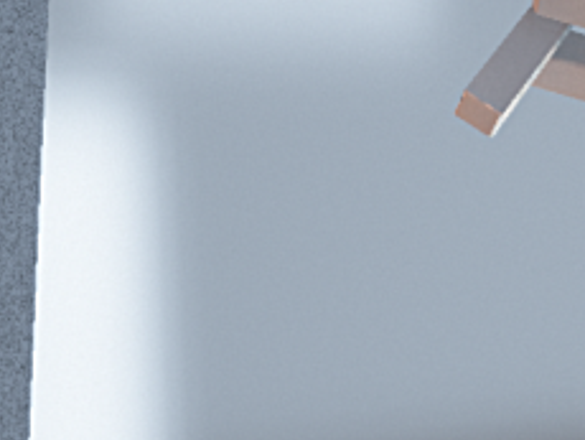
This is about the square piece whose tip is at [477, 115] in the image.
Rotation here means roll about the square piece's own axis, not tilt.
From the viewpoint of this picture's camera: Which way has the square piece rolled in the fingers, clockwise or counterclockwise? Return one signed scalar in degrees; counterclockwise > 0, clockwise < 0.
-11
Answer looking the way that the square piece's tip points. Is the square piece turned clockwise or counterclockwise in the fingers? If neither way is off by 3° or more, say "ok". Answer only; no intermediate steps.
counterclockwise
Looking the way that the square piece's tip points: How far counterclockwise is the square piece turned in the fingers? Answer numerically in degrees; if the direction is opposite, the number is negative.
11
